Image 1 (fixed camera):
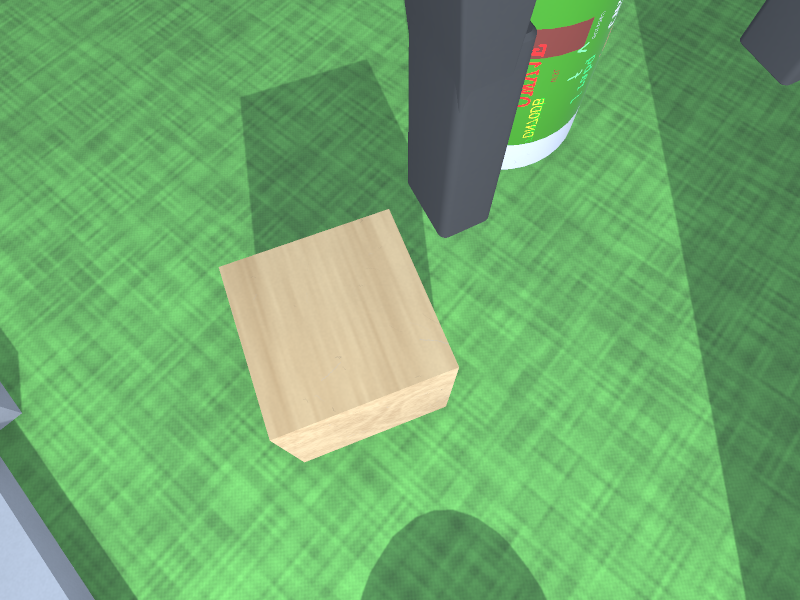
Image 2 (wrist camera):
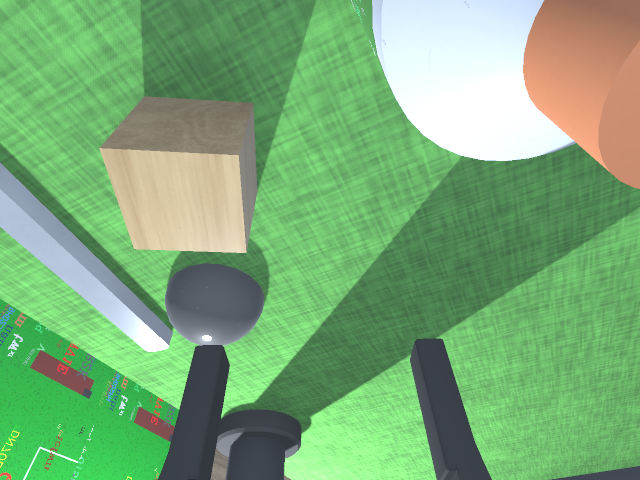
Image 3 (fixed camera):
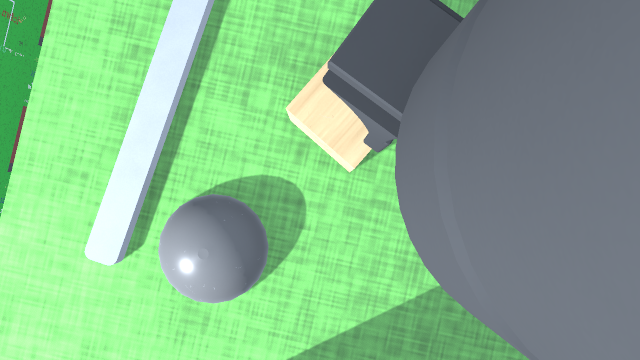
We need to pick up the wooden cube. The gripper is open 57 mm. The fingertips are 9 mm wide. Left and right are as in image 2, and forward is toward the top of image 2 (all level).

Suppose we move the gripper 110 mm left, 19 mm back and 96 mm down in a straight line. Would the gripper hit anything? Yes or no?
Yes
